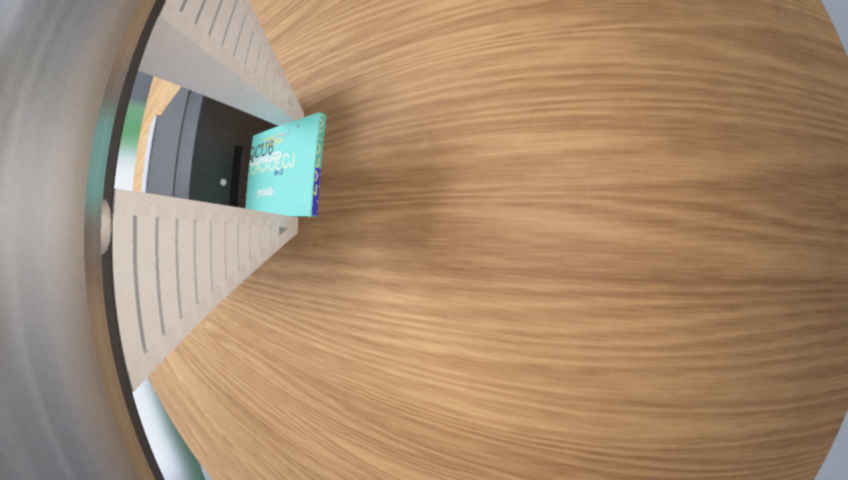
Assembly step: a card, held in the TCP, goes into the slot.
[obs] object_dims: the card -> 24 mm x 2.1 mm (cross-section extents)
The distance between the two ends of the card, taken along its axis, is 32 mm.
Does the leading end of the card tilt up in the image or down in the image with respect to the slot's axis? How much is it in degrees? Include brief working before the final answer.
Leading end at (251, 175)
30 mm back along its center line: (312, 164)
If it were straight, that would be at (313, 158)
The difference has a component of 5.0 px down in the image
At about 4.32 px/mm, that's 5.0 / 4.32 = 1.2 mm
Its tail end leans asin(1.2 / 30) = 2° that way, so its leading end points up in the image
Final answer: Up, 2 degrees

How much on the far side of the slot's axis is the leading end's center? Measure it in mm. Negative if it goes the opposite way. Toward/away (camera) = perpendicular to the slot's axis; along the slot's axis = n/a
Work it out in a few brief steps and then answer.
Leading end at (251, 175), slot at (235, 183)
Gap along the axis ≈ 7.7 mm
Pushed straight in, it lands at (240, 178)
Its miss has a component of 5.5 px farther from the camera
Scale that way ≈ 2.71 px/mm
Offset = 5.5 / 2.71 = 2.0 mm
Final answer: 2.0

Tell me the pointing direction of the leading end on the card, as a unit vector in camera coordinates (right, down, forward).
[-0.86, -0.06, 0.51]

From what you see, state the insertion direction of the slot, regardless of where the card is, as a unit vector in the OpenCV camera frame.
[-0.86, -0.02, 0.51]

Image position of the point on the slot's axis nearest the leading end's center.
(246, 180)
